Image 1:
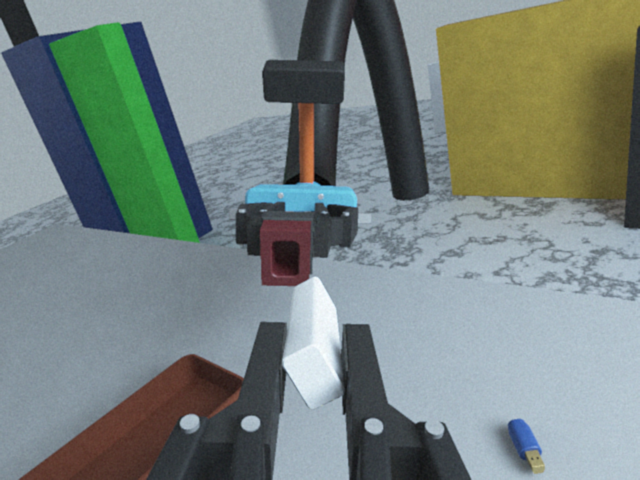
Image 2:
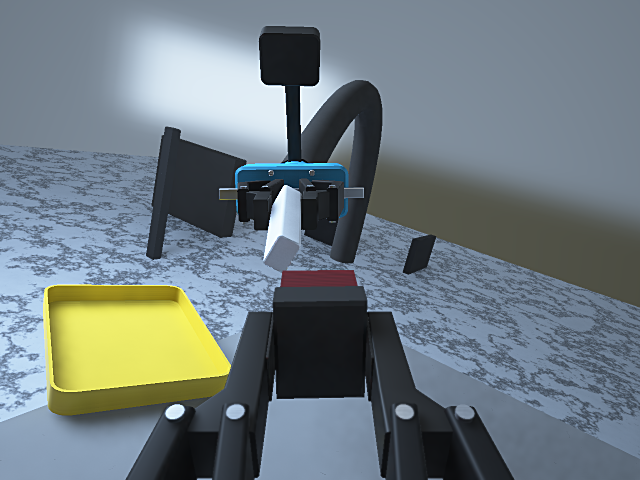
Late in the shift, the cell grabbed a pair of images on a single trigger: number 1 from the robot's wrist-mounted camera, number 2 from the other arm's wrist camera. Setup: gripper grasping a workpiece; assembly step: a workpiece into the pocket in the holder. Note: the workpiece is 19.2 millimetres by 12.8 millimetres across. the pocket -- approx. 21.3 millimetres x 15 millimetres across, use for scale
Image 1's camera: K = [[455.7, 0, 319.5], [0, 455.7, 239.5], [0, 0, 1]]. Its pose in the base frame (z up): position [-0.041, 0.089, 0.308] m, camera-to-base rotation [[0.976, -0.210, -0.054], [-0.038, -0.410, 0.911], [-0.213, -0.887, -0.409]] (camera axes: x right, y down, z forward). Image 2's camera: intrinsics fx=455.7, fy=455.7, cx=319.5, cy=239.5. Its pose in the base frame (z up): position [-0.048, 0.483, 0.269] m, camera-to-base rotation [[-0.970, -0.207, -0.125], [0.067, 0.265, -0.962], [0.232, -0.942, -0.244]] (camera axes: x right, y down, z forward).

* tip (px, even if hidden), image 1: (314, 299)
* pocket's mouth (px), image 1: (285, 259)
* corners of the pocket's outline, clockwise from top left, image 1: (271, 241), (298, 242), (298, 276), (272, 276)
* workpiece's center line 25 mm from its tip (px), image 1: (314, 320)
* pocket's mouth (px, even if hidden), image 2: (318, 309)
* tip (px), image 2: (281, 255)
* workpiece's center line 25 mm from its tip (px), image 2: (283, 232)
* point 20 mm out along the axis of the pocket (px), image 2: (317, 289)
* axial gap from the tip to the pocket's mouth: 52.6 mm
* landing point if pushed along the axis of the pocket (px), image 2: (274, 300)
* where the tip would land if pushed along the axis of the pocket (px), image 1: (315, 253)
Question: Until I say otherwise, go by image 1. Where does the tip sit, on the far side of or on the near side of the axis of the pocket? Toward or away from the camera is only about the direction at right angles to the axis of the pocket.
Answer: near side
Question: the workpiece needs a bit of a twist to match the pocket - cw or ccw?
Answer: cw
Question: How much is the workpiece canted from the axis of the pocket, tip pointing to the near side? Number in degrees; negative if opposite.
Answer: -10
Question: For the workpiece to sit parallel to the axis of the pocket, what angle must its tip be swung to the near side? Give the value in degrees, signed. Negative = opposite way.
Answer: 10
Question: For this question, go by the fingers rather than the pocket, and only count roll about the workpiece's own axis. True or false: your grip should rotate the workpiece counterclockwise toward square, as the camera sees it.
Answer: False
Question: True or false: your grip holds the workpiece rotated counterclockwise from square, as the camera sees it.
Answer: True
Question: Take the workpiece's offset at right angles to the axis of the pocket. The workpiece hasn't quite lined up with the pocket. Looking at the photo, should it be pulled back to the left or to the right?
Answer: It should be pulled back to the left.
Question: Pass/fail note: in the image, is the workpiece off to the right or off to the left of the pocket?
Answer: Off to the right
